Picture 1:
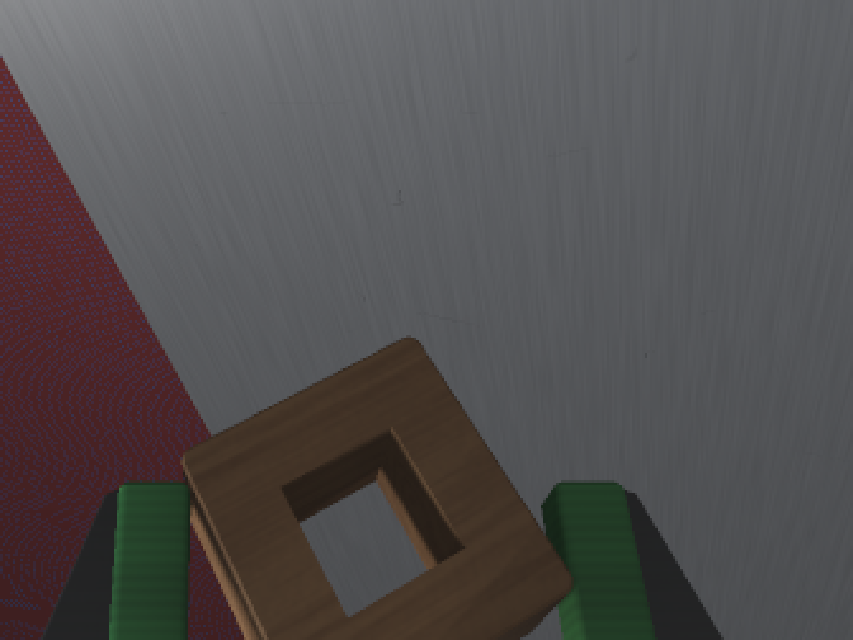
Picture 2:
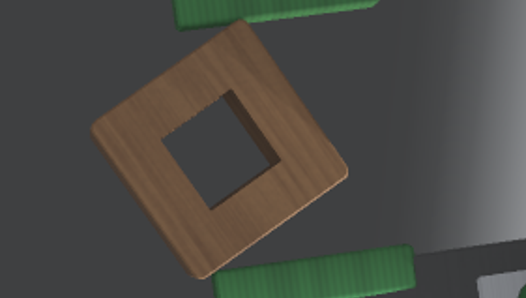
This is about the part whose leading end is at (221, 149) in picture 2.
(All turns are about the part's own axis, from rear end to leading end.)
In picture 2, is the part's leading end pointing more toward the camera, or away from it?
toward

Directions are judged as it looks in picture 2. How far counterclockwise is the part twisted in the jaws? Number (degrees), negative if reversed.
27

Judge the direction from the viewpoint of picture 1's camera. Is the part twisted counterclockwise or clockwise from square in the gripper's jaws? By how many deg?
counterclockwise, 27°

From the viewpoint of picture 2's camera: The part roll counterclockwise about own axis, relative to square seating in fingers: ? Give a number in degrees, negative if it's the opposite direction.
27
